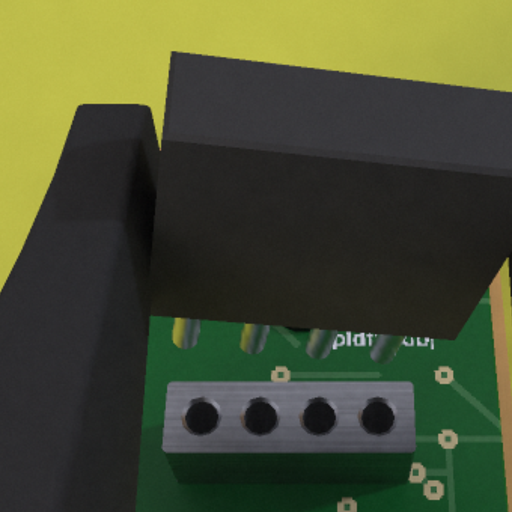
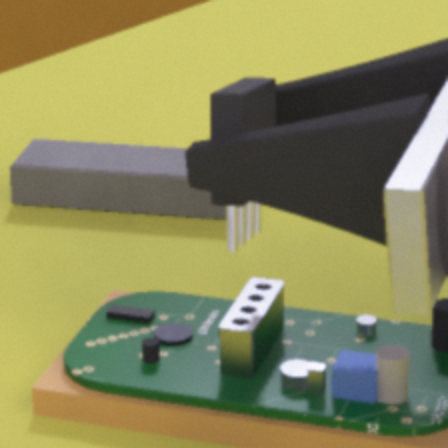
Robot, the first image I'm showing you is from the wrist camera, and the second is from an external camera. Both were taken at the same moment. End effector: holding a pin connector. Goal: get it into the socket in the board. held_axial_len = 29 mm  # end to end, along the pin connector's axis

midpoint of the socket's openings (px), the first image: (289,416)
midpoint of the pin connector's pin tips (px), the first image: (285,345)
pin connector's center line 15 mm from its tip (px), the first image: (319,244)
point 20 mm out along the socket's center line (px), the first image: (280,319)
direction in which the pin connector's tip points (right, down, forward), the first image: [-0.19, 0.55, 0.81]
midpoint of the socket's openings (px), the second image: (252,303)
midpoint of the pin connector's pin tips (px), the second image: (244,241)
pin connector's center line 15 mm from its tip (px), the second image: (244,160)
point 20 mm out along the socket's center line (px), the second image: (251,203)
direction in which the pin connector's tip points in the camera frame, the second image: [0.02, 0.99, 0.16]
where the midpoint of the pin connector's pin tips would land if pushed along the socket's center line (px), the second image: (245,302)
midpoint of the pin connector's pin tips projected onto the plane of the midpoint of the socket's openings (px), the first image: (290,401)
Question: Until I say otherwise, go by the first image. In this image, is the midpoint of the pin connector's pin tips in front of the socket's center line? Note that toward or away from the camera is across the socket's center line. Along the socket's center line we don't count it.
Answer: no
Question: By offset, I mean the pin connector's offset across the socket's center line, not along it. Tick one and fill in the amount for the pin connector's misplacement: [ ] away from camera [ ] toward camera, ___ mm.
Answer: Away from camera, 1 mm
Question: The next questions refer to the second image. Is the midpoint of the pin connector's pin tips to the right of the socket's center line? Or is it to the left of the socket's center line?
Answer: left
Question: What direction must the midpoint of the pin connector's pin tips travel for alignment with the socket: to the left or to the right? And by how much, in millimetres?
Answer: 1 mm right
